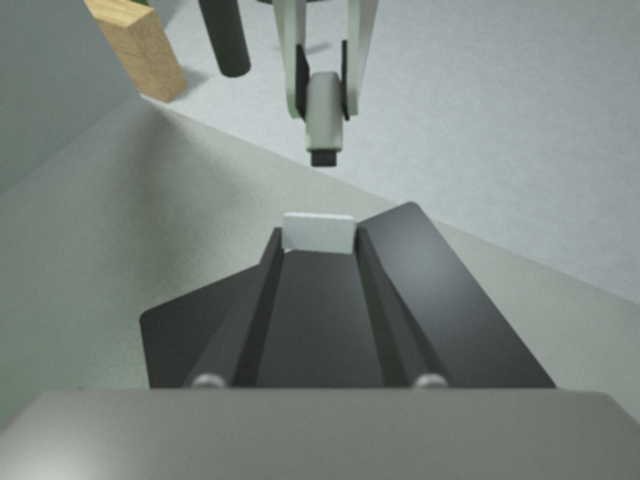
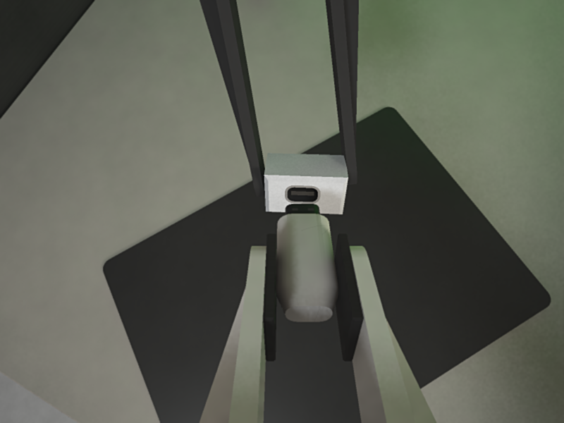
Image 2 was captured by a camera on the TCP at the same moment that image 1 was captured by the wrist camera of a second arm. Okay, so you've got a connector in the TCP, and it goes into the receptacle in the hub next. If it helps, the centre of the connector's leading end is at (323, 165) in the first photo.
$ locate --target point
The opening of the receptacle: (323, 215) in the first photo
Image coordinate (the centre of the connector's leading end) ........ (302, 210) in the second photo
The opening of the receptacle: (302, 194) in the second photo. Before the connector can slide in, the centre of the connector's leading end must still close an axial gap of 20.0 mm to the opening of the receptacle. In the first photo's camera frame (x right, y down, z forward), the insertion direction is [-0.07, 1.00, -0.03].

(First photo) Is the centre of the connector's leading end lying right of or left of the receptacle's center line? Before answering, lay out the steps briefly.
Tip at (323, 165), receptacle at (323, 215)
Gap along the axis ≈ 20.0 mm
Pushed straight in, it lands at (320, 213)
Its miss has a component of 3.3 px left
Scale that way ≈ 2.3 px/mm
Offset = 3.3 / 2.3 = 1.4 mm
Answer: left
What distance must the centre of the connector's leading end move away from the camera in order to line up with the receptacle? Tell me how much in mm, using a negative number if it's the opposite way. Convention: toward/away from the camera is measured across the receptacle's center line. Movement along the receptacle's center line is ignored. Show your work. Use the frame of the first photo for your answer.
The first photo: tip at (323, 165), receptacle at (323, 215)
The second photo: tip at (302, 210), receptacle at (302, 194)
Let g be the gap along the axis, d the offset away from the first photo's camera, and s the offset to the right in the first photo
s ≈ -1.4 mm
In the first photo it looks 20.9 mm out along the axis: 0.99 g - 0.1 d = 20.9
In the second photo it looks 5.2 mm out along the axis: 0.64 g + 0.76 d + 0.11 s = 5.2
Solving: g = 20.1 mm, d = -9.9 mm
Answer: 9.9
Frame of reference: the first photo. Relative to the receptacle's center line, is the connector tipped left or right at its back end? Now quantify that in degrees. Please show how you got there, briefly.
Tip at (323, 165)
30 mm back along its center line: (324, 94)
If it were straight, that would be at (329, 95)
The difference has a component of 4.3 px left
At about 2.37 px/mm, that's 4.3 / 2.37 = 1.8 mm
Its back end leans asin(1.8 / 30) = 3° that way, so its tip points right
Answer: left, 3°
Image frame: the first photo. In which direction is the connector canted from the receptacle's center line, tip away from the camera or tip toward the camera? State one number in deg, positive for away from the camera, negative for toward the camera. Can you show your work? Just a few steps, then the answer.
Tip at (323, 165)
30 mm back along its center line: (324, 94)
If it were straight, that would be at (329, 95)
The difference has a component of 1.1 px toward the camera
At about 1.14 px/mm, that's 1.1 / 1.14 = 1.0 mm
Its back end leans asin(1.0 / 30) = 2° that way, so its tip points away from the camera
Answer: 2
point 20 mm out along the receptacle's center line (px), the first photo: (326, 171)
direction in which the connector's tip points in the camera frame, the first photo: [-0.01, 1.00, 0.00]
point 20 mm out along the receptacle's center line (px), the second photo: (301, 232)
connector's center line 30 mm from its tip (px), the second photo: (307, 287)
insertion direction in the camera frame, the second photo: [0.06, -0.68, 0.73]
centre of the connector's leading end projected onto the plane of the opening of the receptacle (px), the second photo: (302, 173)
